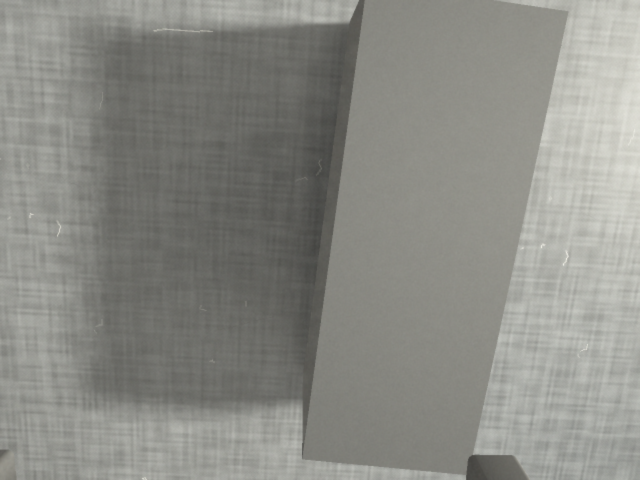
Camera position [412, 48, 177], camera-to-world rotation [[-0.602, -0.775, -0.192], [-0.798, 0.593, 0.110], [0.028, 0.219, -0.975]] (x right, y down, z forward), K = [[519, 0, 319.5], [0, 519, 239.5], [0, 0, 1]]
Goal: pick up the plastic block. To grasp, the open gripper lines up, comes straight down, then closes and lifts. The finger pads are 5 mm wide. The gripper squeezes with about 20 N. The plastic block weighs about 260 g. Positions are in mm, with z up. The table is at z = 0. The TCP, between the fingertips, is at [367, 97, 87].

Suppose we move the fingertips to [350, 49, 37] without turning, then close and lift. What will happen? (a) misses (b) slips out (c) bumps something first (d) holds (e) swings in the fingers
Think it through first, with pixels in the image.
Open fingertips: [279, 300] and [581, 307]
Their height above the table: 37 mm
Way in: clear.
The fingers overlap it by 12 mm from their tips.
Width at the pads: 47 mm
Once gripped, the pads press on it head-on.
Weight: about 260 g
Center of mass: [405, 235], 17 mm horizontally from the middle of where it's gripped
The pads can hold that.
Answer: d
